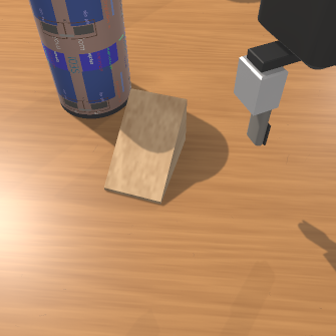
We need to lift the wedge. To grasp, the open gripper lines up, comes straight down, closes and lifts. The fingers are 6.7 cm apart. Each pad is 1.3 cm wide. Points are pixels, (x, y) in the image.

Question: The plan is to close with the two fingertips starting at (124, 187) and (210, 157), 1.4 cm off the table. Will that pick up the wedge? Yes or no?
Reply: No
